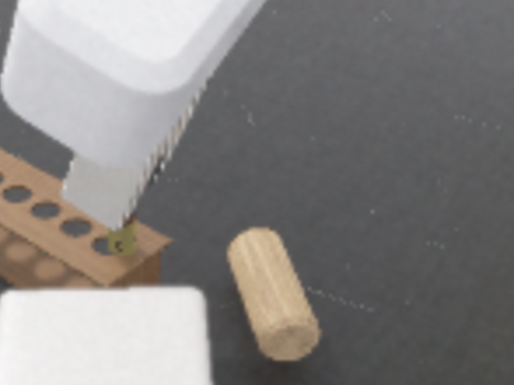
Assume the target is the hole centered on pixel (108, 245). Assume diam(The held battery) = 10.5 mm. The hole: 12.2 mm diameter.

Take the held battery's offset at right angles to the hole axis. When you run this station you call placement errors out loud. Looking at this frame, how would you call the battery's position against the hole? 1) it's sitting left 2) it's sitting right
2

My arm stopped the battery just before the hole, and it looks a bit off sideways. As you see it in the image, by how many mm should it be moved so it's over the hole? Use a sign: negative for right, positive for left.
+5 mm

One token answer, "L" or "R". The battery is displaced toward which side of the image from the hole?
R
